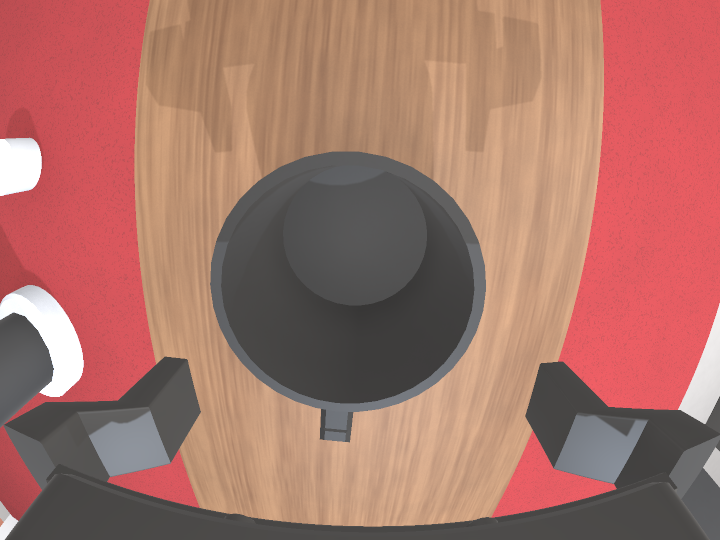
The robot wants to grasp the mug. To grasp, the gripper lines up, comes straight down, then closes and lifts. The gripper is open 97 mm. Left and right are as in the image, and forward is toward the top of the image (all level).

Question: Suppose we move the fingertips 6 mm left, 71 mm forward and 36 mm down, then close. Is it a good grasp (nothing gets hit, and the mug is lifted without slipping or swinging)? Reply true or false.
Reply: false
